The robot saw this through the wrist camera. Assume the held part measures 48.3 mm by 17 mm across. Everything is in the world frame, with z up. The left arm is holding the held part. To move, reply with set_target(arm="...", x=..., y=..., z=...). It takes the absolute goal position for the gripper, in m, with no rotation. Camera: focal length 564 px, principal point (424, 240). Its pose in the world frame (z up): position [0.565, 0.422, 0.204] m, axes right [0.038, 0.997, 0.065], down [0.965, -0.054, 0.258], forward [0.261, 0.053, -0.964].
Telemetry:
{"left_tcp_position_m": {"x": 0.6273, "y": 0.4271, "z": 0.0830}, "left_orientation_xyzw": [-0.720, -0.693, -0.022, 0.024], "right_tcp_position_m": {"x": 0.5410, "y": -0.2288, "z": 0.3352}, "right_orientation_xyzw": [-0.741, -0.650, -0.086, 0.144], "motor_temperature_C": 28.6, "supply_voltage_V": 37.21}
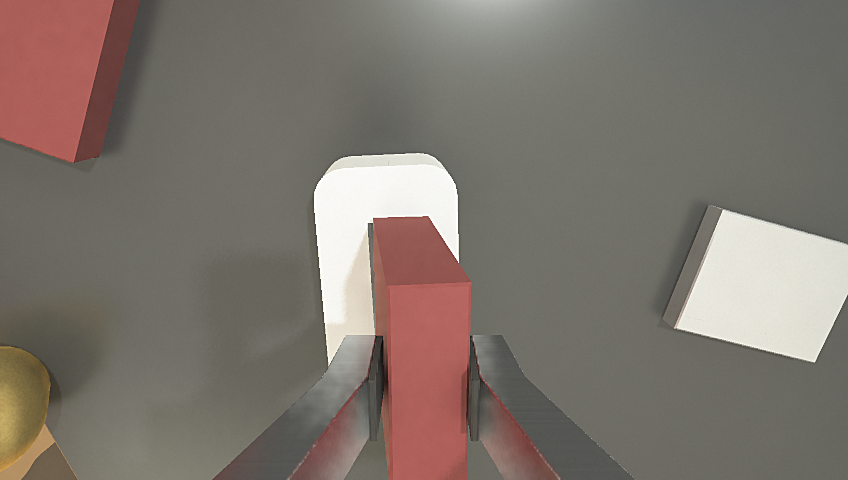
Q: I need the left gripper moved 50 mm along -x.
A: set_target(arm="left", x=0.5773, y=0.4271, z=0.0830)
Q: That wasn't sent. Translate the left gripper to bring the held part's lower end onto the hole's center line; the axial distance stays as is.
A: set_target(arm="left", x=0.6306, y=0.4272, z=0.0830)
